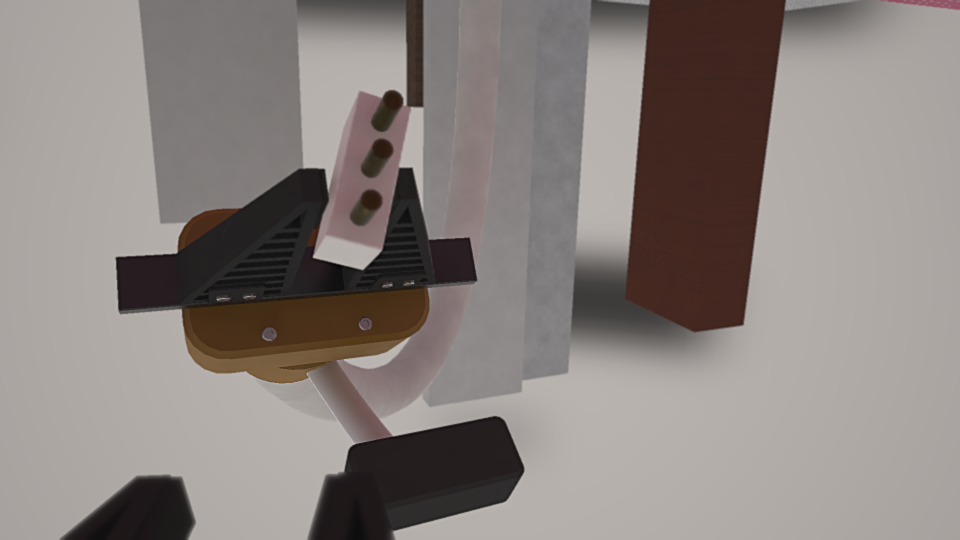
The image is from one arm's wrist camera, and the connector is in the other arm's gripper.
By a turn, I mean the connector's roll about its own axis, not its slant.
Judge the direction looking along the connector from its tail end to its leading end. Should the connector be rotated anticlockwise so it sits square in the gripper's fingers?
No
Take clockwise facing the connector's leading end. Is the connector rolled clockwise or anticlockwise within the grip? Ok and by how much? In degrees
Clockwise, 18 degrees
